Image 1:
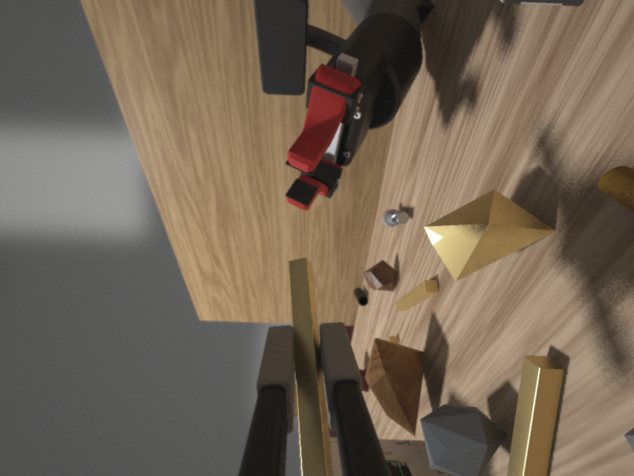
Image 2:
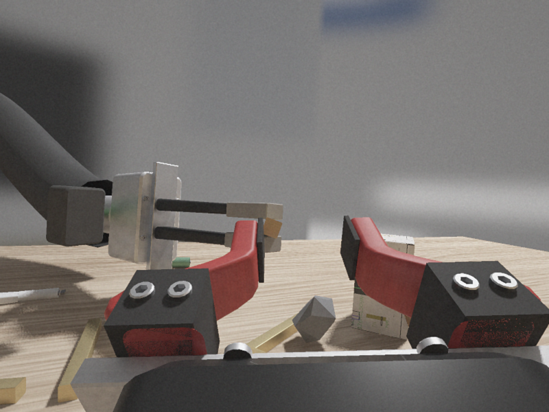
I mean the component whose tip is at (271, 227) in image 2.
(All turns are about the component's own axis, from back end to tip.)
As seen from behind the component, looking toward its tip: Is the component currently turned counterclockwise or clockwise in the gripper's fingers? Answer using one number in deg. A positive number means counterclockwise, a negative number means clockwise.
+17
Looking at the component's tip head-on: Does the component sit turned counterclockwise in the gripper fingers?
No
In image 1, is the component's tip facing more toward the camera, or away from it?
Away
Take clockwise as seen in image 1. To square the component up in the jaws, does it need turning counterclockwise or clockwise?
Clockwise
